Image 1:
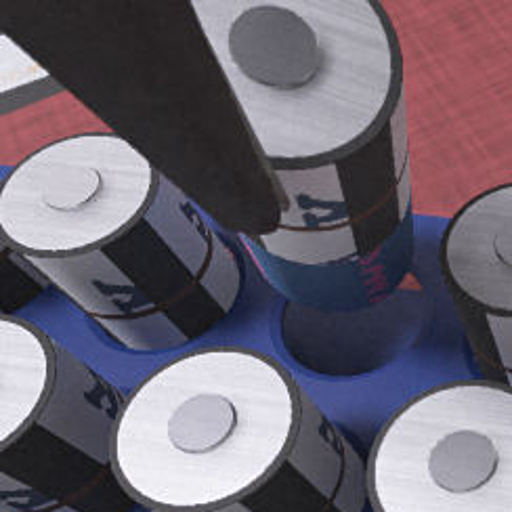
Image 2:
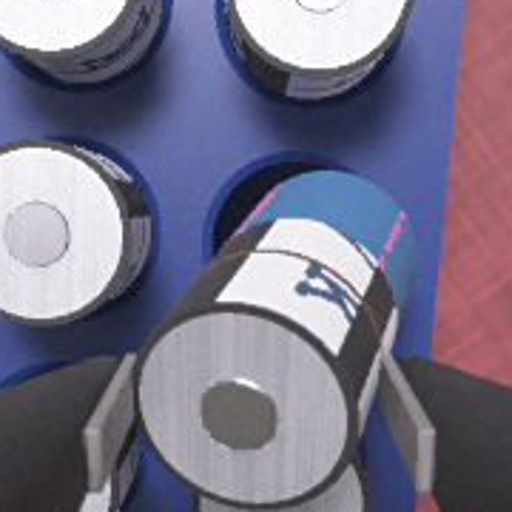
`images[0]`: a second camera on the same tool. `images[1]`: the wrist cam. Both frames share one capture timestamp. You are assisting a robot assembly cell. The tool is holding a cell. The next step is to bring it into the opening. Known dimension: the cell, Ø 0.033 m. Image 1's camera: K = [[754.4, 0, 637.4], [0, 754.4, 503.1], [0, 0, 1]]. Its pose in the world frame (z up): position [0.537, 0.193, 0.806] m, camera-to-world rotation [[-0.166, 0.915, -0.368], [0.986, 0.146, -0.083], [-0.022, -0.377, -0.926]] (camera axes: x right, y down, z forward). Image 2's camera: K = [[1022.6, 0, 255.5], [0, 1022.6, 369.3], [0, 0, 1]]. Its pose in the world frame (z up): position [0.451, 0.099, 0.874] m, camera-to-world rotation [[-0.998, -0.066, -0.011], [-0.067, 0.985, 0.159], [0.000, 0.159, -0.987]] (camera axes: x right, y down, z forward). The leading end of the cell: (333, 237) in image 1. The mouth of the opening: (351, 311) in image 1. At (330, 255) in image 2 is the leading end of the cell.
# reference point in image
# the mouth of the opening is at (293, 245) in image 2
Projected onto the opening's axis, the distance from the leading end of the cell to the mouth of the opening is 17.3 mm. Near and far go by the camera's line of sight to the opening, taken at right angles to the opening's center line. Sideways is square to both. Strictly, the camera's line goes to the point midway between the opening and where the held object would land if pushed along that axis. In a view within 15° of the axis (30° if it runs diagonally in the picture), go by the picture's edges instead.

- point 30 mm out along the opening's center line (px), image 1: (293, 216)
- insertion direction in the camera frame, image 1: [0.02, 0.38, 0.93]
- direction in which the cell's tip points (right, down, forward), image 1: [-0.26, 0.07, 0.96]
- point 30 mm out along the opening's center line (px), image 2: (300, 252)
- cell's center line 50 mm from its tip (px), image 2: (261, 376)
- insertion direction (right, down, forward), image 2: [0.00, -0.16, 0.99]
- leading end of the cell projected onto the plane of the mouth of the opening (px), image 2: (324, 251)
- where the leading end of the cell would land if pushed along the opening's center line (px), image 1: (363, 289)

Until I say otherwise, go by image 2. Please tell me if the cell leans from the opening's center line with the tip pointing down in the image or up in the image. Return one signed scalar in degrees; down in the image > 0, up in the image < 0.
-18

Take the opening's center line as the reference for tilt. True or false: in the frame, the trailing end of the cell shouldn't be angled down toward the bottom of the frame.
True

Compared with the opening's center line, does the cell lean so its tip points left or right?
right

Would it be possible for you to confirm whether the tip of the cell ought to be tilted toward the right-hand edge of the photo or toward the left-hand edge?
It ought to be tilted toward the left-hand edge.

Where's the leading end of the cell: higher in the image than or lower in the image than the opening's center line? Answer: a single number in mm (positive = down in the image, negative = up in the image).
1.3

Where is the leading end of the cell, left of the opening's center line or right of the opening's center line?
right

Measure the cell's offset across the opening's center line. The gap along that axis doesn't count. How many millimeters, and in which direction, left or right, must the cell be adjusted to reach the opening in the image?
6.2 mm, left

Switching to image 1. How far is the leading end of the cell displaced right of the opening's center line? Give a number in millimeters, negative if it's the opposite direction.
4.8

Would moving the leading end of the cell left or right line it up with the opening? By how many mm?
left, 4.8 mm
